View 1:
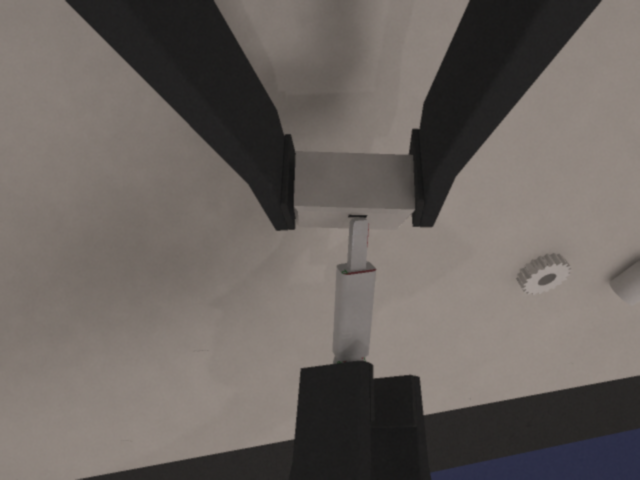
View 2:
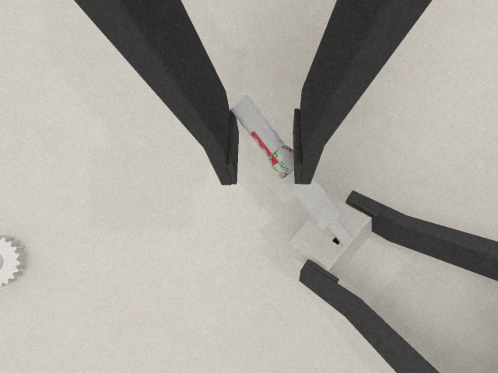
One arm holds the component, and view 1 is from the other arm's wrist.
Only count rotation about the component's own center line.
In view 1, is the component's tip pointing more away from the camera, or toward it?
toward
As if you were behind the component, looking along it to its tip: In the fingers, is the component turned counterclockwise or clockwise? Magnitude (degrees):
counterclockwise, 18°
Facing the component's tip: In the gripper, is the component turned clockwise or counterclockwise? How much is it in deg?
clockwise, 18°
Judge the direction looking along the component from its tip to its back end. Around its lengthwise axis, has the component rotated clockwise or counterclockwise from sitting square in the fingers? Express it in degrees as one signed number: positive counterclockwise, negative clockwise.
-18
